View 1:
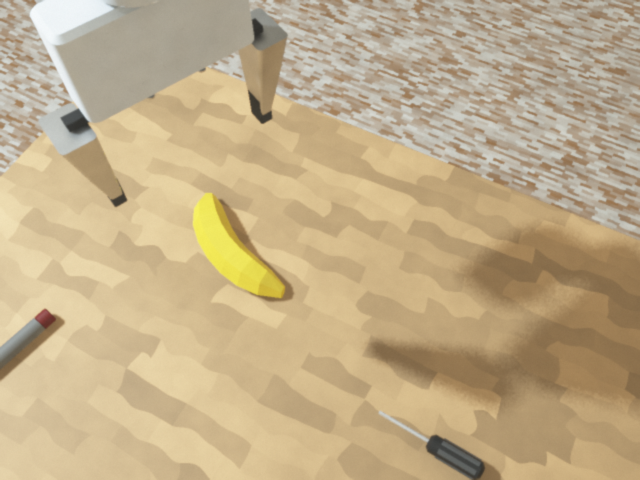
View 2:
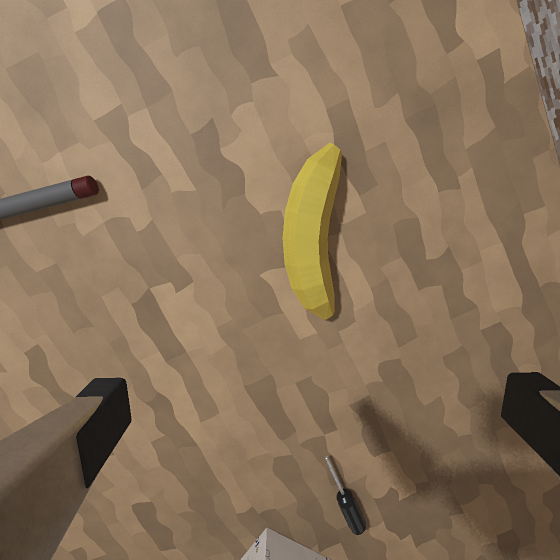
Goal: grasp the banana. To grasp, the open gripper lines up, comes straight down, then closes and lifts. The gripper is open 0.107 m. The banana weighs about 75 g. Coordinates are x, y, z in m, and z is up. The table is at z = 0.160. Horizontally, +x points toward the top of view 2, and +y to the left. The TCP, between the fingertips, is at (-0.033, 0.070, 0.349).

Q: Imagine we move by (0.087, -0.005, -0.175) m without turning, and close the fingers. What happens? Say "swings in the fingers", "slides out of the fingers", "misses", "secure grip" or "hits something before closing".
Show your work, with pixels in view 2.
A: Open fingertips: (226, 150) and (374, 148)
Their height above the table: 0.014 m
Way in: clear.
The fingers overlap it by 0.005 m from their tips.
They meet a corner or a slope.
That's too steep for friction to hold.
Answer: slides out of the fingers
